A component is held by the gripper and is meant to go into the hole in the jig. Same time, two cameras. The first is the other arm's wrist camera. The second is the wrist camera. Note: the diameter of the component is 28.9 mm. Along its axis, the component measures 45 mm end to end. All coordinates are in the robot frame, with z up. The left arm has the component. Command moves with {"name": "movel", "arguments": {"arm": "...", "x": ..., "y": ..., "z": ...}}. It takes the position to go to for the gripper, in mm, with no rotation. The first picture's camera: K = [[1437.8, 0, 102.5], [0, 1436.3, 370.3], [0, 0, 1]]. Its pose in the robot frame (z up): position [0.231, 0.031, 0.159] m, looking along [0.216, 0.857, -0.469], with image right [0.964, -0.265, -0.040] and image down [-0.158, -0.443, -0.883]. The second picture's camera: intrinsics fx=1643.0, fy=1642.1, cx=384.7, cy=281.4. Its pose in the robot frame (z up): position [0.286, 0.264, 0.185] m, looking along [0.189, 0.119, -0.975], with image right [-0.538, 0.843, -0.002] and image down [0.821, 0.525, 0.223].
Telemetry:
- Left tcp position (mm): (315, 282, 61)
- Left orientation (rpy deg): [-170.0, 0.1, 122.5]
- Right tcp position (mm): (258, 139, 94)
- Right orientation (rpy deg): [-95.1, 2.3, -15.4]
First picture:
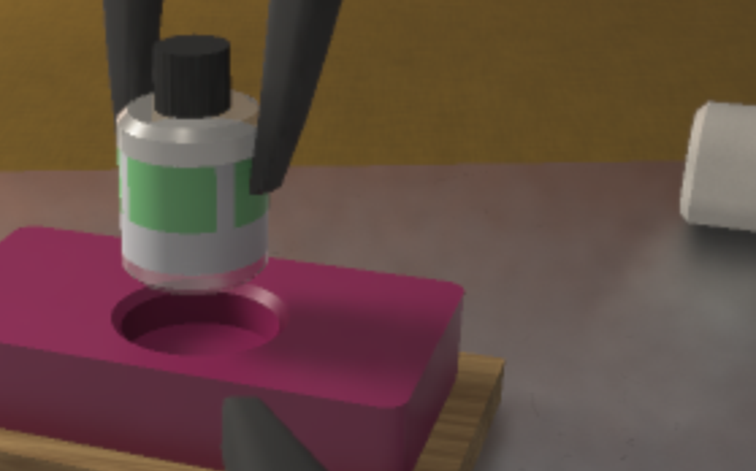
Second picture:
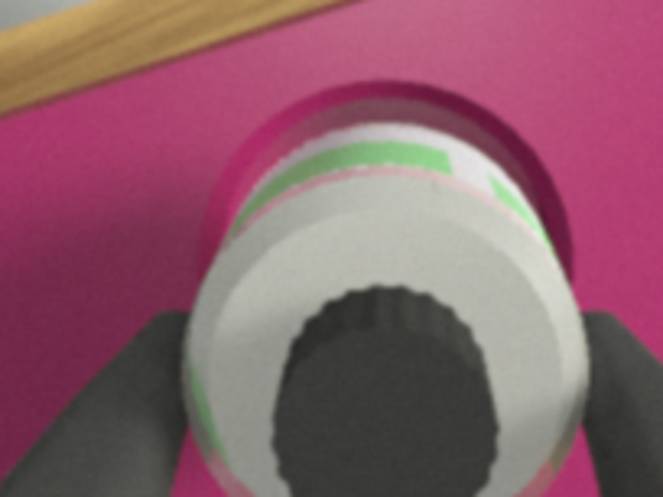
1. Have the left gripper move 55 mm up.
{"name": "movel", "arguments": {"arm": "left", "x": 315, "y": 282, "z": 116}}
